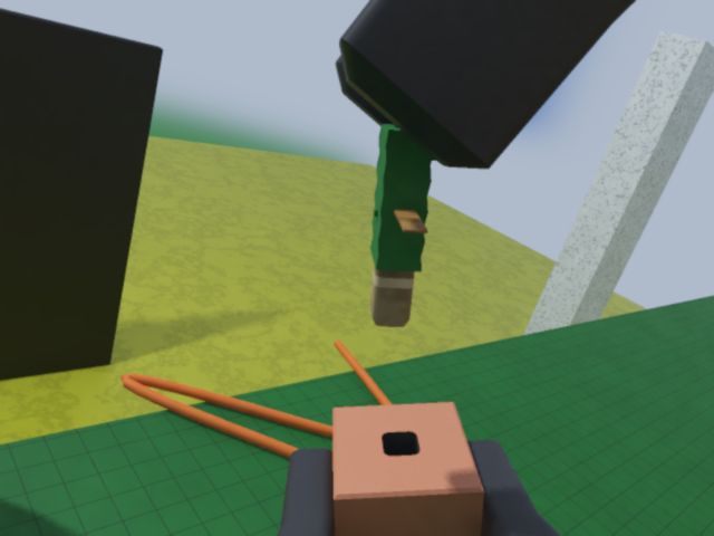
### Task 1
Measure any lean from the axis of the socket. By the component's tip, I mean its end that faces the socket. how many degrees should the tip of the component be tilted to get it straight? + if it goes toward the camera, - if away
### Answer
-5°
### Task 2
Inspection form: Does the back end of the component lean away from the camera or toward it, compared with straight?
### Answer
The back end leans 5° away from the camera.
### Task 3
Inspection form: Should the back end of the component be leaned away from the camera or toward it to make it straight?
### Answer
The back end should be leaned 5° toward the camera.
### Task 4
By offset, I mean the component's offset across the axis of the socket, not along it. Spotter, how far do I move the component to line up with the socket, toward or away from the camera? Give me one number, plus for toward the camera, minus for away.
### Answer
-1.7 mm
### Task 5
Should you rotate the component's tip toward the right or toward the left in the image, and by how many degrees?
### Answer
Toward the right, 5°
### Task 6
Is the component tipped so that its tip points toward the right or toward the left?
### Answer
Its tip points toward the left.
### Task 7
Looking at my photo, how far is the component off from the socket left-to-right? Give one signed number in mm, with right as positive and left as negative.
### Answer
-1.4 mm
